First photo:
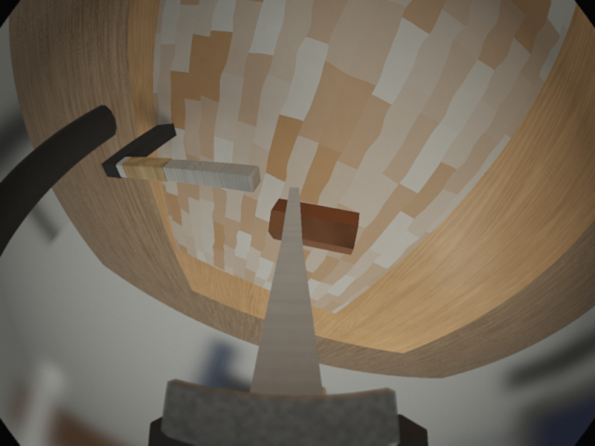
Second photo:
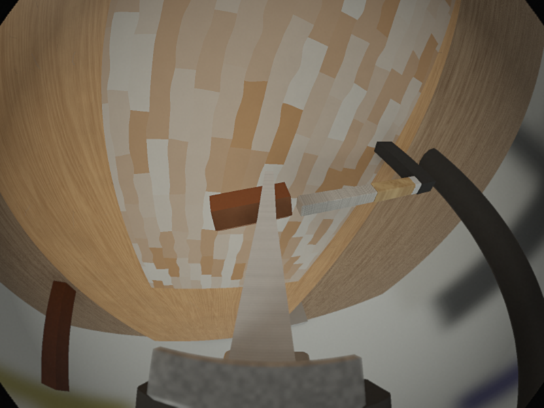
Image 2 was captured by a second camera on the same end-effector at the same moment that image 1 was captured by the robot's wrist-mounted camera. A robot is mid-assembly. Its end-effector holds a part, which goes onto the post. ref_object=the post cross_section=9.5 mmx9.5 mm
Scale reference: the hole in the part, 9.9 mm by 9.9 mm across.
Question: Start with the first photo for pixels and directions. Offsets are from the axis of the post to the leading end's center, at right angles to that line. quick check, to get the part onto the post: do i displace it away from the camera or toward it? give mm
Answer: toward the camera, 3.7 mm
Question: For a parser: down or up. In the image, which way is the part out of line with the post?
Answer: down
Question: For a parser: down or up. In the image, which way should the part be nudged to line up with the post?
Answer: up
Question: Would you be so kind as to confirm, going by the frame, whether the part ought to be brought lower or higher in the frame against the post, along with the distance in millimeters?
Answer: Higher, 16.9 mm
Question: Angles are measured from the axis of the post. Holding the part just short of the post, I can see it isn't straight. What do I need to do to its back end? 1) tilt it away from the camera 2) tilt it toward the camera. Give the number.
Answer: 1
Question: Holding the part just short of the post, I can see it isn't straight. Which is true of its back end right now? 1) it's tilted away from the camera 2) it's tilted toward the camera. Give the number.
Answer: 2
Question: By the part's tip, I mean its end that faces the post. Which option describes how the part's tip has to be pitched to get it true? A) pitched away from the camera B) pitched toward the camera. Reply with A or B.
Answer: B
